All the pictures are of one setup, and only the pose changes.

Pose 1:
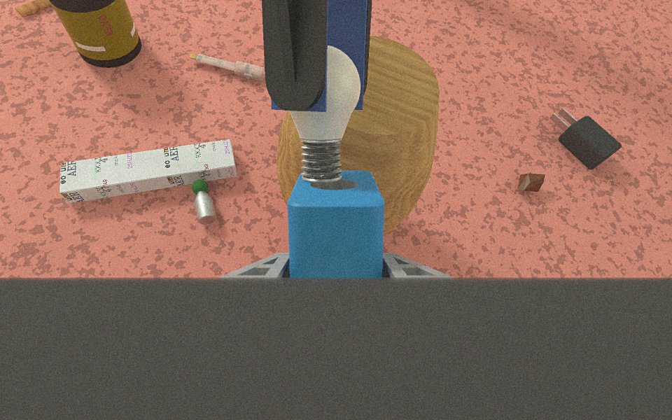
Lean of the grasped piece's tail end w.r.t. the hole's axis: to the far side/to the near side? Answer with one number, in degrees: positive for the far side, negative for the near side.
0.0
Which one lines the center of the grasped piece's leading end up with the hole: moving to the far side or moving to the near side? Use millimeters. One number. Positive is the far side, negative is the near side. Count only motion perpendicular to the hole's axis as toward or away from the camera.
-8
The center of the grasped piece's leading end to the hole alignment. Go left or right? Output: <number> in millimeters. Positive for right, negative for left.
+4
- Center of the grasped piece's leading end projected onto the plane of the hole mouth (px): (321, 179)

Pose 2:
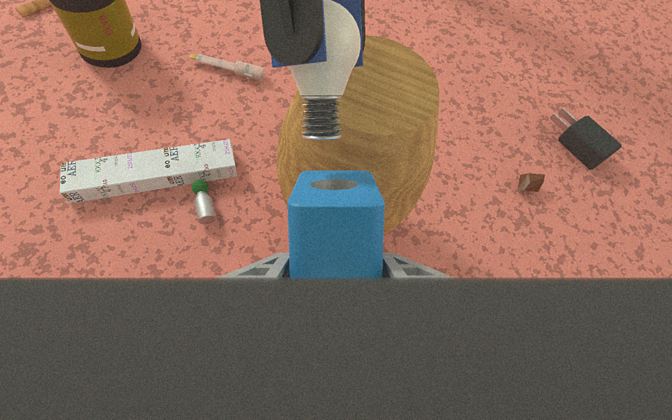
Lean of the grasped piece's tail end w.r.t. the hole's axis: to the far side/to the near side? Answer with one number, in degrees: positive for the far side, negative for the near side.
0.0
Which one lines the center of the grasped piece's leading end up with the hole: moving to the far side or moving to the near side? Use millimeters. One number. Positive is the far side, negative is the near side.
-12
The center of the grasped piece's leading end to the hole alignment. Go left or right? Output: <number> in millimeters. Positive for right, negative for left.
+4
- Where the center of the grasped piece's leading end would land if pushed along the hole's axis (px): (322, 176)

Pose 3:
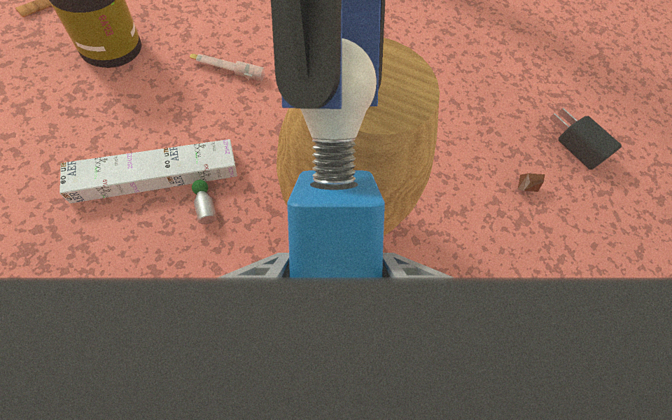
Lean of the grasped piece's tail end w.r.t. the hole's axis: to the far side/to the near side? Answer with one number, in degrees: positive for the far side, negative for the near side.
0.0
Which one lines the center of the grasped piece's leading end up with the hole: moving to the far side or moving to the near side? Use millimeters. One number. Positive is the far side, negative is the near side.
0
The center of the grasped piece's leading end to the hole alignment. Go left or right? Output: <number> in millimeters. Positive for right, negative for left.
0
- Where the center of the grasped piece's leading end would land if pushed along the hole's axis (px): (334, 184)
